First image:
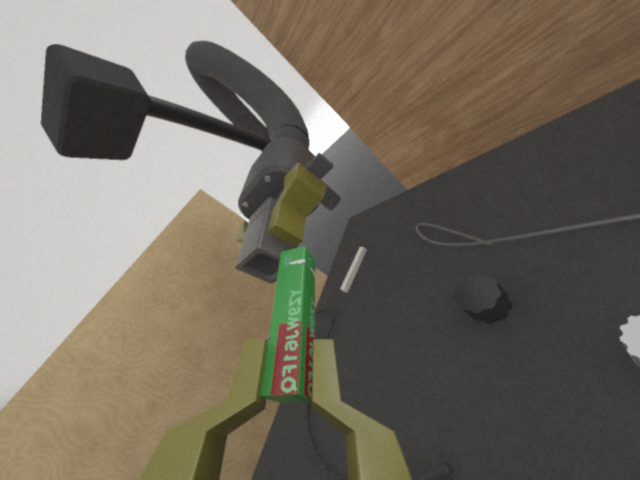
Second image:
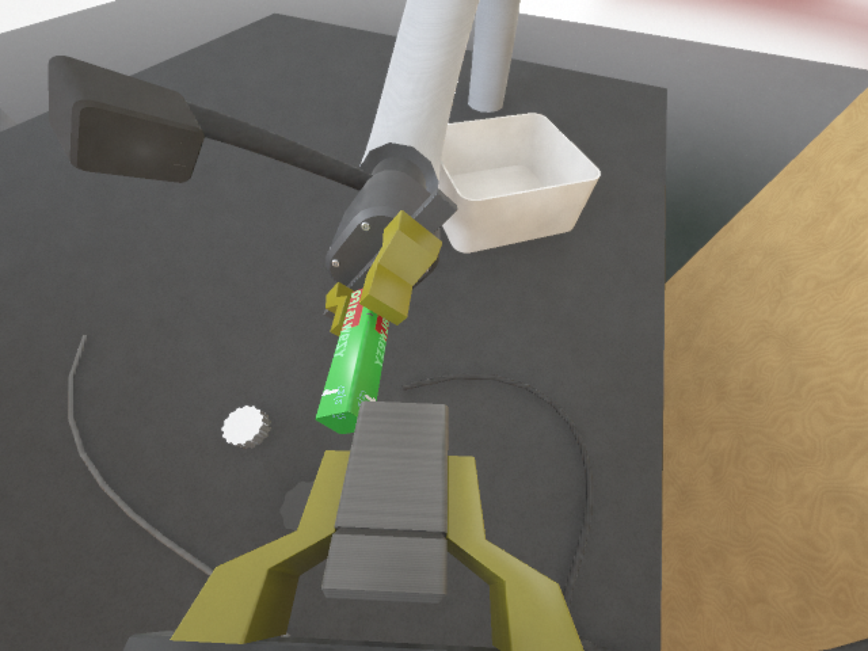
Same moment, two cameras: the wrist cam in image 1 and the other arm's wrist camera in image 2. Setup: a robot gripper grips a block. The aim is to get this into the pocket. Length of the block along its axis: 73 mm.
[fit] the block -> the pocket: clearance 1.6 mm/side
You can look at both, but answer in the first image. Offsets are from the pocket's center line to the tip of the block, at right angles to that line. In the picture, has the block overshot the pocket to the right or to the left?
It has overshot to the right.

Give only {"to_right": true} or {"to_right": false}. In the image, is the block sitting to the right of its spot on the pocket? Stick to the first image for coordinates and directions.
{"to_right": true}

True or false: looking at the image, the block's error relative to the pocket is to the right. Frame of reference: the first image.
True

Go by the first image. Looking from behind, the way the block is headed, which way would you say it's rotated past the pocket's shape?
Clockwise.

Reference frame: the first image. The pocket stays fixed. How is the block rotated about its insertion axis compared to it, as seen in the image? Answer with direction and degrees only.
clockwise 26.6 degrees

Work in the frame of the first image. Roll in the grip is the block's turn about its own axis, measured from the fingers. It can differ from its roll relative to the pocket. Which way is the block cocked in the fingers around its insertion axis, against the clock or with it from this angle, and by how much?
Against the clock, 22.4°

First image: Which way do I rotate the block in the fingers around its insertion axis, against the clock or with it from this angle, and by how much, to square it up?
With the clock, 22.4°

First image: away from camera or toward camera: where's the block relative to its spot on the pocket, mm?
toward camera, 17.8 mm

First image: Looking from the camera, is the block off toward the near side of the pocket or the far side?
Near side

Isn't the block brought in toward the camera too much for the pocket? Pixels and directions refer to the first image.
Yes
